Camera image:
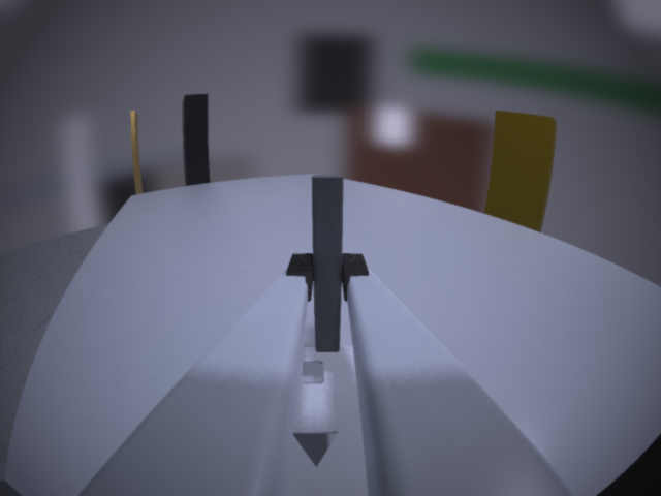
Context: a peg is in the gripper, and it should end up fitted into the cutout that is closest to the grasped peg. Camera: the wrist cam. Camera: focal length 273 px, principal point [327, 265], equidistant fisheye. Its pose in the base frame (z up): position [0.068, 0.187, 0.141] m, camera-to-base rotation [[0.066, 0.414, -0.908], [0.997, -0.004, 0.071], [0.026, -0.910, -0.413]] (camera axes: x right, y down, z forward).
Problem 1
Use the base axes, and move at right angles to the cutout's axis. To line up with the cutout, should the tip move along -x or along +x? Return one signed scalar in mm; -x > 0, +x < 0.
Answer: 9
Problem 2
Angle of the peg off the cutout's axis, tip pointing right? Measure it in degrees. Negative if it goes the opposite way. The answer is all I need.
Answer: 1
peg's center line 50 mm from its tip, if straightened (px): [330, 241]
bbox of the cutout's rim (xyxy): [301, 360, 323, 383]
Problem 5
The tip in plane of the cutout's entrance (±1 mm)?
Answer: no
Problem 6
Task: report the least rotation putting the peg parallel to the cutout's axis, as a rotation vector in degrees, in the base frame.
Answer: [-1, 3, 0]
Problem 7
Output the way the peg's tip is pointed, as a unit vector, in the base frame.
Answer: [0.05, 0.02, -1.00]
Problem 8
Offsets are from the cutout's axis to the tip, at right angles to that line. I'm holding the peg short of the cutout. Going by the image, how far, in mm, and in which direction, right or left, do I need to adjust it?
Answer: 8 mm, left
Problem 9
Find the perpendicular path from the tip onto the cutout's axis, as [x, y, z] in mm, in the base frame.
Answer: [-8.7, -7.2, 0.0]
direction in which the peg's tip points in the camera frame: [0.00, 0.93, 0.37]
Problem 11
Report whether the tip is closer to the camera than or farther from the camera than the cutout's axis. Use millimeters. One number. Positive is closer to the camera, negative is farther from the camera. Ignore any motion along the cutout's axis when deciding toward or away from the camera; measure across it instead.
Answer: 8
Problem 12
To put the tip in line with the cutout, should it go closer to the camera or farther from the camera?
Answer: farther
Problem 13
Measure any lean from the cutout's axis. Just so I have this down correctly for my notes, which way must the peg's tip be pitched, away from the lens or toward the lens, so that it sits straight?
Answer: Away
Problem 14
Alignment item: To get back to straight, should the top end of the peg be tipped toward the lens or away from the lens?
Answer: The top end should be tipped 3° toward the lens.
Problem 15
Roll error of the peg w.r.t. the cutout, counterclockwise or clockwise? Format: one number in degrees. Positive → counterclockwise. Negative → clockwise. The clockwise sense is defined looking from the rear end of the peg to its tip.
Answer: -4
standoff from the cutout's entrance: 31 mm
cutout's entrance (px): [312, 371]
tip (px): [327, 341]
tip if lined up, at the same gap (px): [312, 330]
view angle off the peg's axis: 52 deg
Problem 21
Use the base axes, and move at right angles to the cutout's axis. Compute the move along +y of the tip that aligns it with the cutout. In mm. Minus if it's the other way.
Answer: -7
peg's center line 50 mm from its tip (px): [327, 239]
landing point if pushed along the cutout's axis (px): [326, 382]
